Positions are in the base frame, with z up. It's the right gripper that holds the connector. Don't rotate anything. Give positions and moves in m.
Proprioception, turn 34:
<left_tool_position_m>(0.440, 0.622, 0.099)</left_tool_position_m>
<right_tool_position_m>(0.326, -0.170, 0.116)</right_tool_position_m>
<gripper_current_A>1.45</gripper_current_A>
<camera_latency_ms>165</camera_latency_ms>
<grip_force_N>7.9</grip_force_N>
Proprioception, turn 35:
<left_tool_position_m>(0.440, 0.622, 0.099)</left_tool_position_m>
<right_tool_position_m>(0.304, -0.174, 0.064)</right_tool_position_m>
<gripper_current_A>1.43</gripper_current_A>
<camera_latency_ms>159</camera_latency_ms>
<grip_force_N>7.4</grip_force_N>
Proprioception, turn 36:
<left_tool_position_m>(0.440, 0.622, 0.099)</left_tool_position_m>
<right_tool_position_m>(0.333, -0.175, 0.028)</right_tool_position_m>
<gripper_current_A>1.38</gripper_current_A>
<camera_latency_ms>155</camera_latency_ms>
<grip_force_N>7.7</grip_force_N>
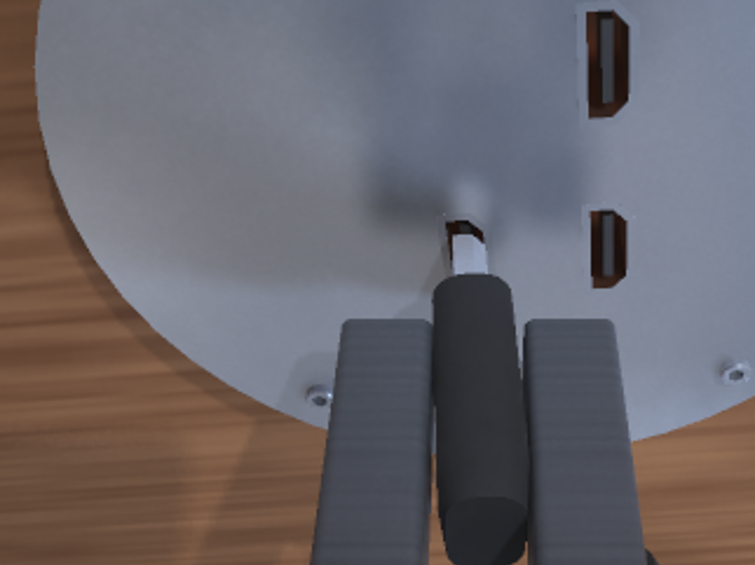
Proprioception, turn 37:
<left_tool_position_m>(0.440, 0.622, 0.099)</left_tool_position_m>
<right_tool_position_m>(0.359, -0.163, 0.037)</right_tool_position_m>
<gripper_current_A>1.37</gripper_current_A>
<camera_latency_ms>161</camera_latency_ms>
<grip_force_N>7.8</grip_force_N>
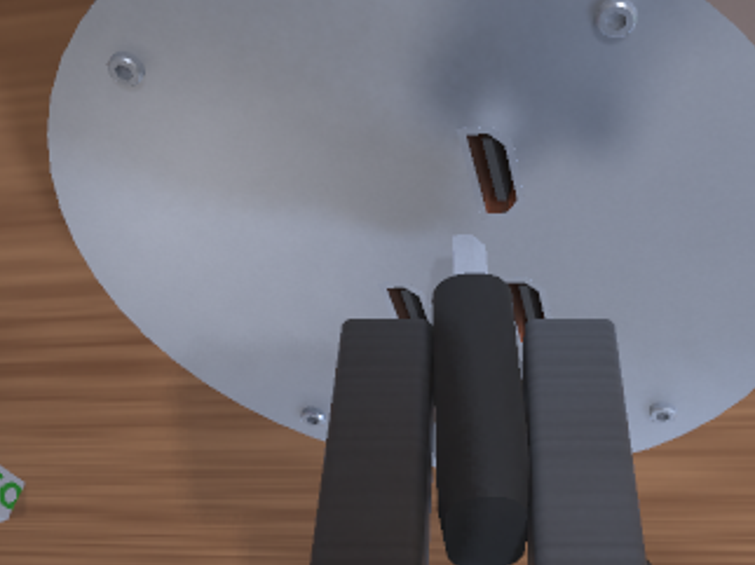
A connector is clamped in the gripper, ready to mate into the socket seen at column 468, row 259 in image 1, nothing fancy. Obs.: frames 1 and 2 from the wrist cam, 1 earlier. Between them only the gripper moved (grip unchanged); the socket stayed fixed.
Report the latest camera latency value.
161 ms

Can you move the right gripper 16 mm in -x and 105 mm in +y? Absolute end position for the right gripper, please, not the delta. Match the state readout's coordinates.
(0.343, -0.058, 0.037)
